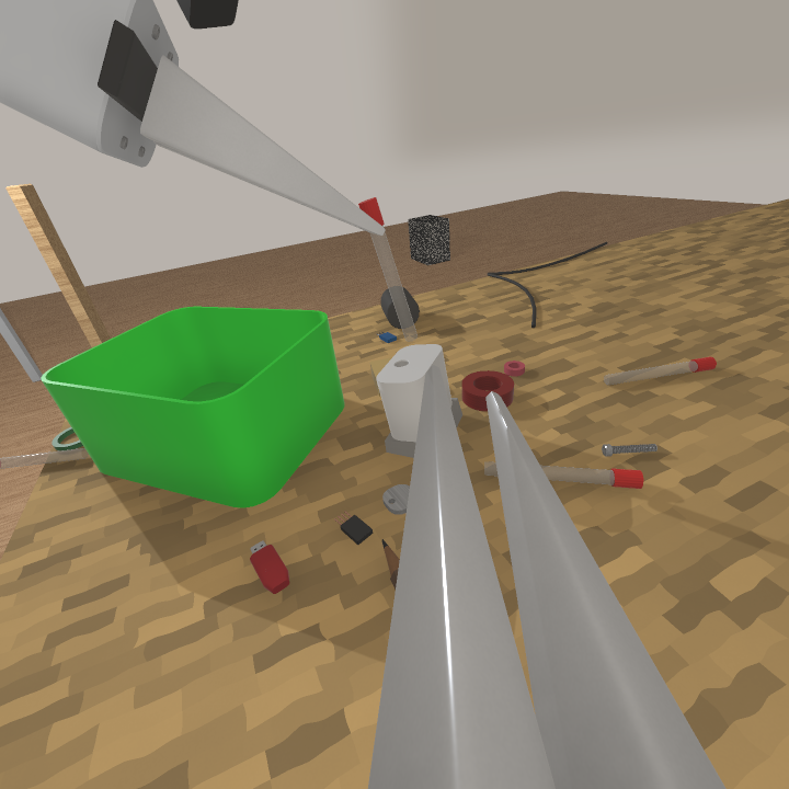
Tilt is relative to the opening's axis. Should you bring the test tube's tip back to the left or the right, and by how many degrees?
The left, 5.3°
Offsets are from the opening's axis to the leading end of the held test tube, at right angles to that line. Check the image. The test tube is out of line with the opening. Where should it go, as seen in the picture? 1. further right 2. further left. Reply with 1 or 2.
2
